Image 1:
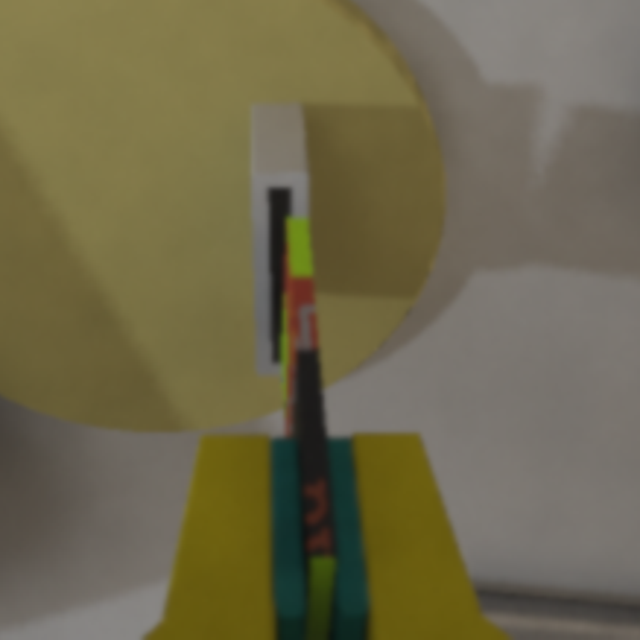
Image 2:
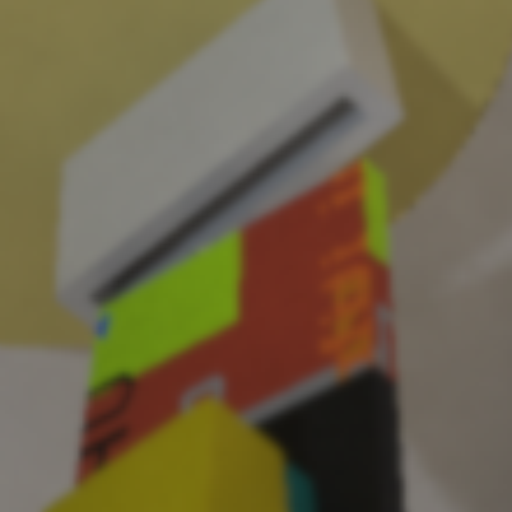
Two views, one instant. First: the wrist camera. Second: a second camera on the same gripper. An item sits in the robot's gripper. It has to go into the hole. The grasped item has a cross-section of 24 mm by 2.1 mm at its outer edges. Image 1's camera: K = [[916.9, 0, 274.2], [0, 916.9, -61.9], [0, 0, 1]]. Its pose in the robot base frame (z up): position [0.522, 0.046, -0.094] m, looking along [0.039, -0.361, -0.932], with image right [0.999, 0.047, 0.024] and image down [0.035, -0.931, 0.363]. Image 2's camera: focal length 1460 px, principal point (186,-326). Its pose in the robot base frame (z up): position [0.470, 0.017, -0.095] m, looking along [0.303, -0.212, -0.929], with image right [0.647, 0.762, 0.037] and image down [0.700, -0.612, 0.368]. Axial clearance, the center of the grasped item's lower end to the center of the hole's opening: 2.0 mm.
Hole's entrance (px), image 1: (281,279)
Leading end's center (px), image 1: (293,294)
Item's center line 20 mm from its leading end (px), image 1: (306,481)
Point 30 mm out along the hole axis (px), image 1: (292,545)
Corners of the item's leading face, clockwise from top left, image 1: (286,216), (307,216), (299,364), (281,364)
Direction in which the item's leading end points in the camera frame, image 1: [-0.04, -0.50, 0.86]
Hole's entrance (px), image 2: (225,209)
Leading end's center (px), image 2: (235,243)
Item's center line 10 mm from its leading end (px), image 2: (229,374)
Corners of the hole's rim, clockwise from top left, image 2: (87,297), (344,94), (369,116), (113,316)
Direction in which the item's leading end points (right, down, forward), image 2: [0.07, -0.47, 0.88]
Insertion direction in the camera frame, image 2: [-0.04, -0.37, 0.93]
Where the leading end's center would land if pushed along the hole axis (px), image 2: (233,222)
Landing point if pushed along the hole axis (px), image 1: (292,281)
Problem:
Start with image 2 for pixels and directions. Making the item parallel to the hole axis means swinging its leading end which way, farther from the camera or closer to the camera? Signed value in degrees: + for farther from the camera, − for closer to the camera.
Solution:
6
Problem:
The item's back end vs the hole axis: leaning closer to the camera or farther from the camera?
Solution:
Farther
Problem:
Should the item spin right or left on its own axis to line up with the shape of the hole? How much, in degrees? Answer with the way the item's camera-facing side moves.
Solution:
2° left
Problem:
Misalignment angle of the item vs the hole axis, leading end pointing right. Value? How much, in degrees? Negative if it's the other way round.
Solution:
7
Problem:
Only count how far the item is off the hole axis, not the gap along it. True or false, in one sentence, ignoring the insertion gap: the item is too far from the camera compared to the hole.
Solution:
True, it is too far from the camera.
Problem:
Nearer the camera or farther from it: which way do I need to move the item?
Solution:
Nearer the camera.
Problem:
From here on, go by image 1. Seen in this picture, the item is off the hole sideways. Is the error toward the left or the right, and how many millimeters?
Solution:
Toward the right, 1.3 mm
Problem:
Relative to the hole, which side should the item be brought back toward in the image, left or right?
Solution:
Left
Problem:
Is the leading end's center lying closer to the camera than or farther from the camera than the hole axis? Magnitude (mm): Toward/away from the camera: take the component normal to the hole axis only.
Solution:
0.4 mm farther
